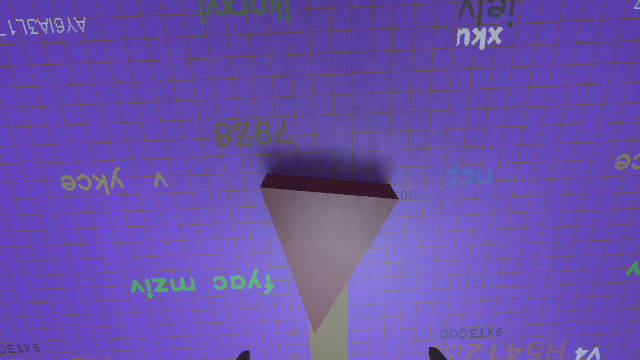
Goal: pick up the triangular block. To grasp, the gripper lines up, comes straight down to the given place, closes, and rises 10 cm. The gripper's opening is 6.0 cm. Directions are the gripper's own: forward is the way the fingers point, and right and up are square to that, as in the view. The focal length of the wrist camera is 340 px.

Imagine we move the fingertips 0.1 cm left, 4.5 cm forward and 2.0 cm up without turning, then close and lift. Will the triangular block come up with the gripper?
Yes.

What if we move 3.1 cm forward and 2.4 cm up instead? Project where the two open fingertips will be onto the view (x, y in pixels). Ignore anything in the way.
(259, 244) and (409, 241)

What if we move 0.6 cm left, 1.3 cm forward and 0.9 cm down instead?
(241, 346) and (400, 343)

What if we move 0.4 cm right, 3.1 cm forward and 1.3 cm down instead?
(275, 321) and (414, 318)

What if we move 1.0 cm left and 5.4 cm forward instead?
(251, 265) and (374, 262)
